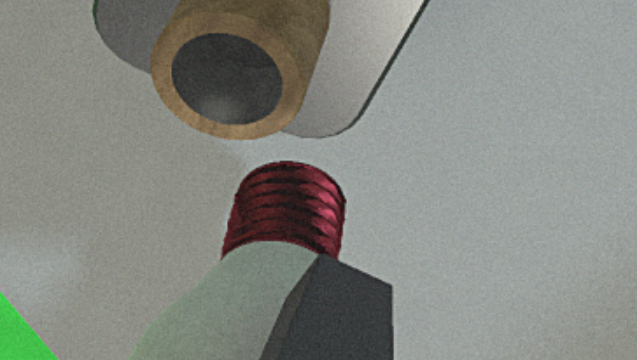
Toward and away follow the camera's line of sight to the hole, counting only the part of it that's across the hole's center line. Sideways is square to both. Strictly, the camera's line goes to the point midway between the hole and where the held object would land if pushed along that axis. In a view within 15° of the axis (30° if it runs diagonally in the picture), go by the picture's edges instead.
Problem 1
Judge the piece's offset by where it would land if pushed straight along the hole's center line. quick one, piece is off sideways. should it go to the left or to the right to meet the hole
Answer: to the left

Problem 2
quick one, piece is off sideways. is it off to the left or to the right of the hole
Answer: to the right

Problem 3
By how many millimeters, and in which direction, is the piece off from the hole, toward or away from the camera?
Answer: 2.5 mm away from the camera

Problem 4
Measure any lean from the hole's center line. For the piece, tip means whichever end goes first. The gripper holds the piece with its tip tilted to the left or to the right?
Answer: The tip is tilted to the left.
